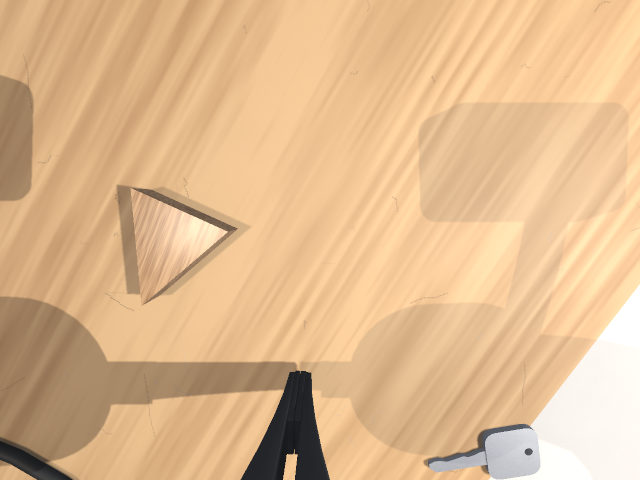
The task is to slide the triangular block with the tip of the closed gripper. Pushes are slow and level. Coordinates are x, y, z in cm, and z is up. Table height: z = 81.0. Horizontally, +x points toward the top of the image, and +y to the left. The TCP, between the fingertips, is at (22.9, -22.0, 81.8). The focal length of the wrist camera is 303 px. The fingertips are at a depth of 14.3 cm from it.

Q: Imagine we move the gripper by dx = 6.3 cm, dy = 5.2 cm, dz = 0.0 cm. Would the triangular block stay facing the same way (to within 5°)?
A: Yes

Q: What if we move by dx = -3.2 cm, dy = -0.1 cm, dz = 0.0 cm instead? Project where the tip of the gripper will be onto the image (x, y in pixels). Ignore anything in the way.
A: (302, 447)

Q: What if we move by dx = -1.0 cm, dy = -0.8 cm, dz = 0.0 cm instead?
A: (317, 404)
